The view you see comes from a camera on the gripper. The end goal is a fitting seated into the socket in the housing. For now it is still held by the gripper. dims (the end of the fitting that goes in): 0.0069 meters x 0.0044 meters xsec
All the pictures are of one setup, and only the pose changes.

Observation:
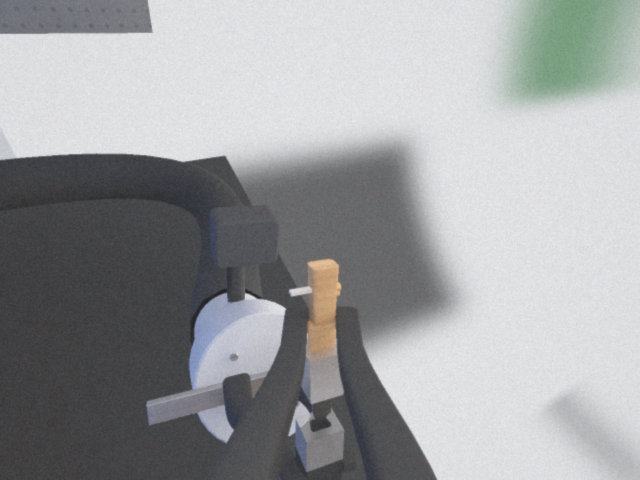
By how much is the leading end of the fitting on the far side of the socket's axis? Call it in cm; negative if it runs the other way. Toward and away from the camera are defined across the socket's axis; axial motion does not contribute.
0.00
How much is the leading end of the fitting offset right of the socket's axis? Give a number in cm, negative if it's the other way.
0.04

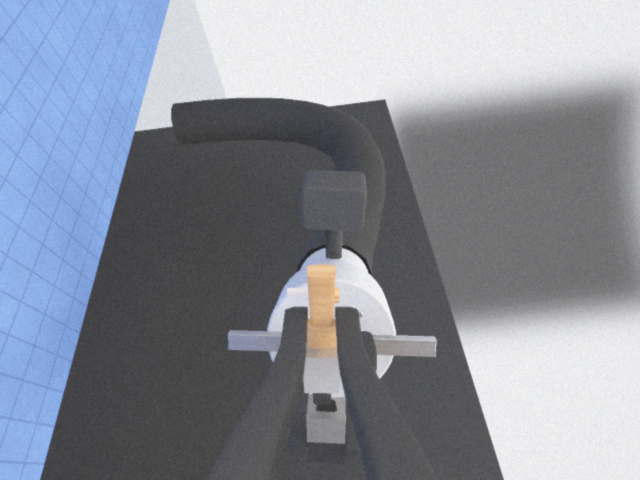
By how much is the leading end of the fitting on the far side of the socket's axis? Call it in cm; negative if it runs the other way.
0.02
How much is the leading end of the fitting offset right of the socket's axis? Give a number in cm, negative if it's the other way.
-0.17

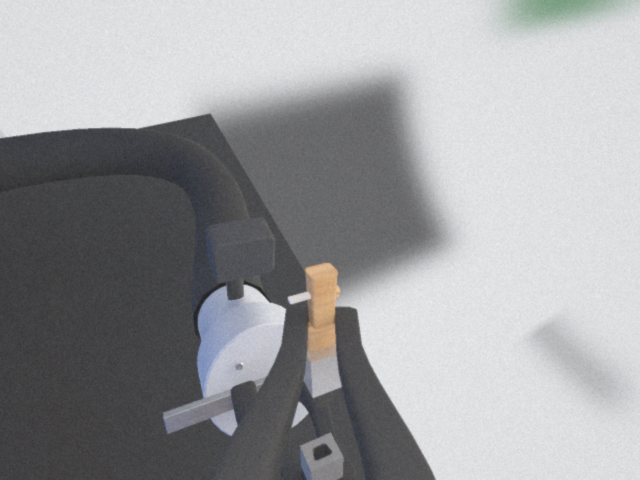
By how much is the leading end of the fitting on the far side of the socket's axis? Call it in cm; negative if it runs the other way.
0.00
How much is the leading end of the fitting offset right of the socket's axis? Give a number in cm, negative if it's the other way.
0.04

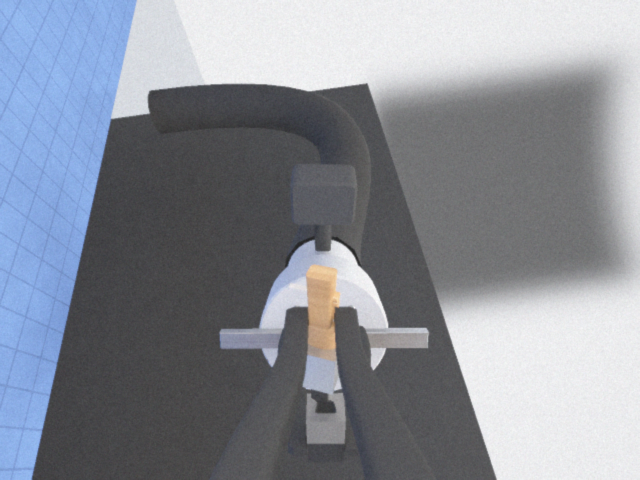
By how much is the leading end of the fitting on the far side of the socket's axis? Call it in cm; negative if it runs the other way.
0.24
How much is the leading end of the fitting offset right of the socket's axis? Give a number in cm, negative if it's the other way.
-0.19

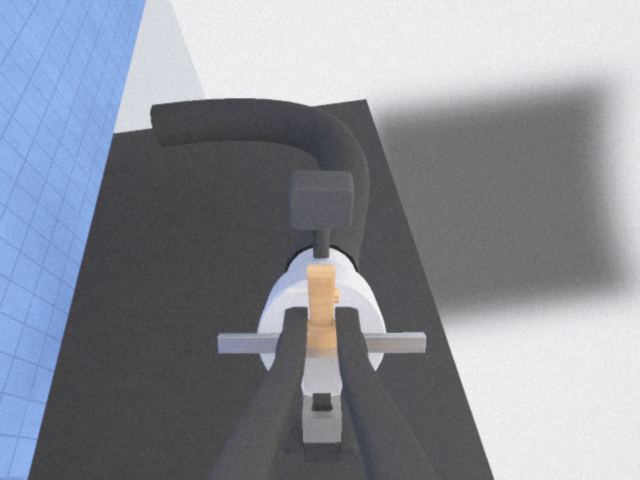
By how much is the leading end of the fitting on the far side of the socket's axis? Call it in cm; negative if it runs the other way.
0.00
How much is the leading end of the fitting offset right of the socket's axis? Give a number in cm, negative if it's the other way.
0.00

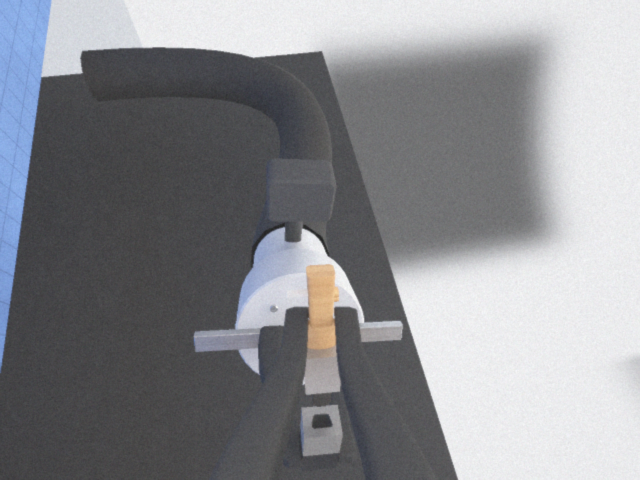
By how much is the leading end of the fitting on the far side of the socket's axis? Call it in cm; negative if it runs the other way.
0.30
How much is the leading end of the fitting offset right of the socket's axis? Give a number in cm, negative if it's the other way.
-0.08

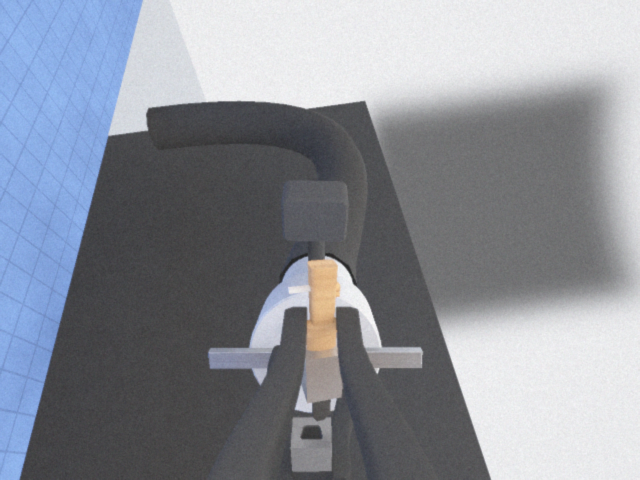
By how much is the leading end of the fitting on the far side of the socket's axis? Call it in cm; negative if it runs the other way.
0.18
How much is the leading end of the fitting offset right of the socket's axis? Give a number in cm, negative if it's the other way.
0.31

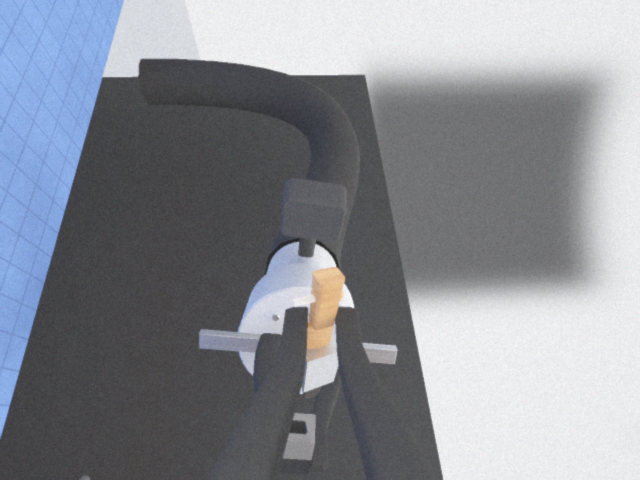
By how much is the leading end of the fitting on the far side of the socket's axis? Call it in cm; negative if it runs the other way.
0.27
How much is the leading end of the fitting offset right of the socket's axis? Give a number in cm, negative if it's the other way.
0.25
